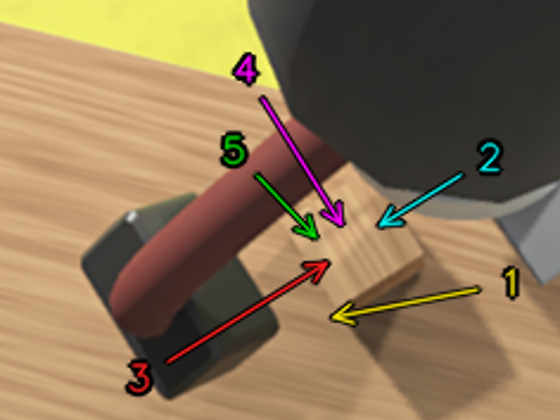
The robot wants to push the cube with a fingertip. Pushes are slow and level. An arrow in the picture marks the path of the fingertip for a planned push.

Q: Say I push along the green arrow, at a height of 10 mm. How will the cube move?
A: It slides, and turns counterclockwise by about 20° (seen from above).
